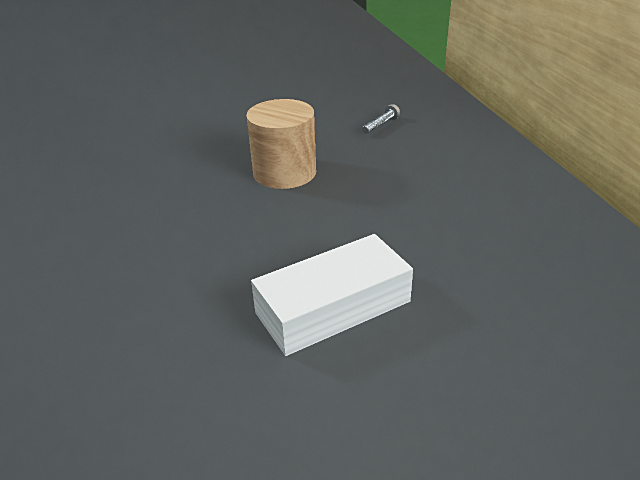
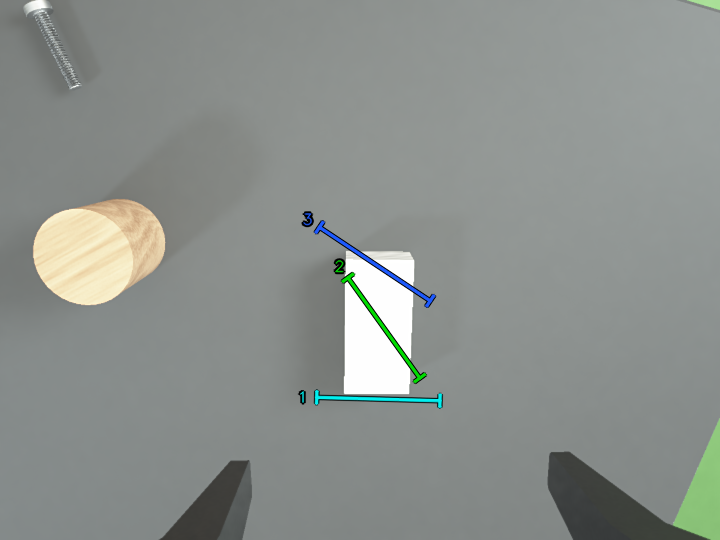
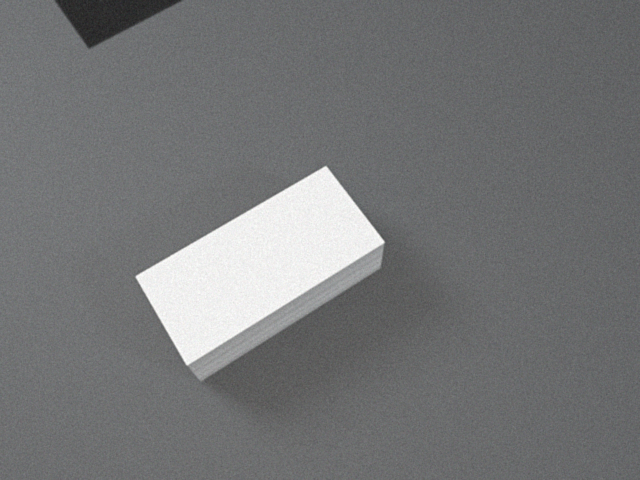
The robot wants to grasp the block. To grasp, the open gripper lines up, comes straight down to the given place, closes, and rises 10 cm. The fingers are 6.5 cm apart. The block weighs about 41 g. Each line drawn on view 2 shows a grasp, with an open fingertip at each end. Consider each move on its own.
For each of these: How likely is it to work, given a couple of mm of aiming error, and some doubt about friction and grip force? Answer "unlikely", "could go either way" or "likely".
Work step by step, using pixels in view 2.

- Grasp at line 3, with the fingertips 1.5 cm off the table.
Open fingertips: (319, 227) and (430, 300)
Way in: clear.
The fingers overlap it by 0.6 cm from their tips.
They meet a corner or a slope.
That's too steep for friction to hold.
Answer: unlikely

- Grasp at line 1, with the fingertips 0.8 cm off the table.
Open fingertips: (316, 397) and (439, 400)
Way in: clear.
Between the pads: nothing. They close 0.4 cm to the side of it.
Answer: unlikely
